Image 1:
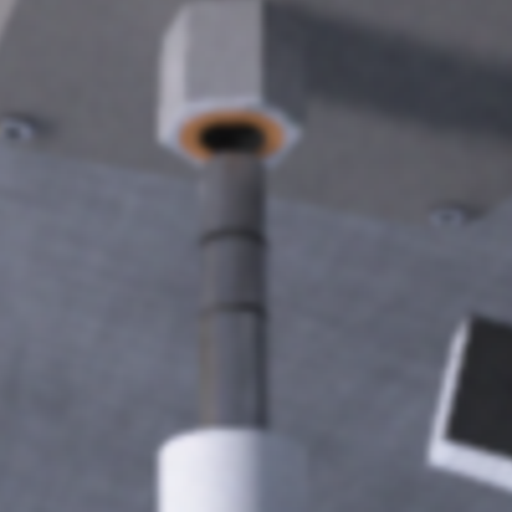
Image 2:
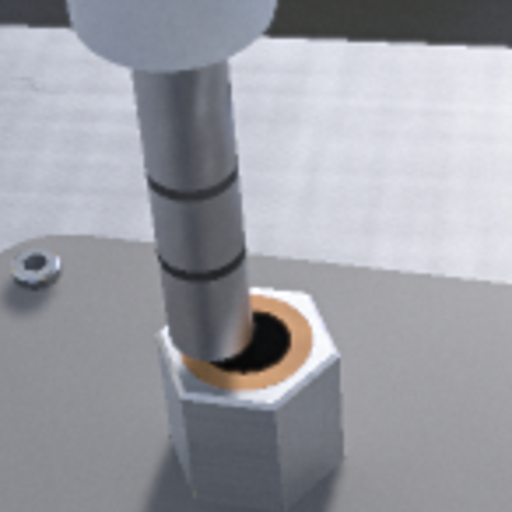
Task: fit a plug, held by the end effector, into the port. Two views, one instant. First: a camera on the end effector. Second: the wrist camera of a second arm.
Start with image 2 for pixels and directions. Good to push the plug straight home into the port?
No. Shift the plug 2.5 mm right. Then guide it straight in.
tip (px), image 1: (234, 161)
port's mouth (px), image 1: (231, 138)
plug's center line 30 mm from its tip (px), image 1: (234, 454)
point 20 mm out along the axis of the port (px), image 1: (229, 328)
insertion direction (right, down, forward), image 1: [-0.03, -0.95, 0.31]
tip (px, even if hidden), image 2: (212, 338)
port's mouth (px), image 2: (246, 341)
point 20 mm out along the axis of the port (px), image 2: (225, 135)
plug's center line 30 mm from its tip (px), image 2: (172, 7)
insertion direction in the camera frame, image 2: [0.03, 0.65, 0.76]
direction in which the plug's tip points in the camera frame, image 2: [0.03, 0.64, 0.77]
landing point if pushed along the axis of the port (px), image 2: (213, 349)
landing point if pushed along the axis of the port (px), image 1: (234, 151)
